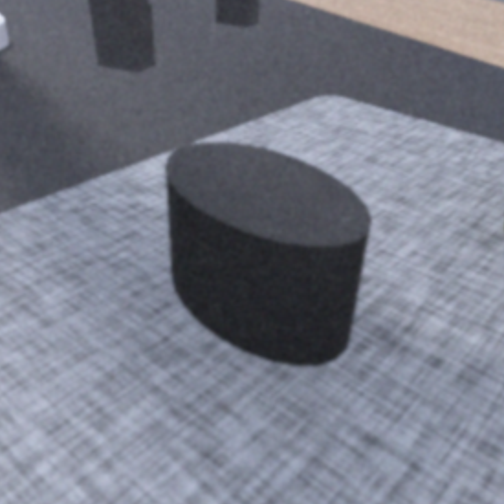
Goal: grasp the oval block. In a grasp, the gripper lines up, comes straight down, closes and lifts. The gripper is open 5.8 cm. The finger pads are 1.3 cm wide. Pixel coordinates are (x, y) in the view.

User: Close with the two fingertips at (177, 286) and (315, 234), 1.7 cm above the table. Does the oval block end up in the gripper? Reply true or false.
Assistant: true
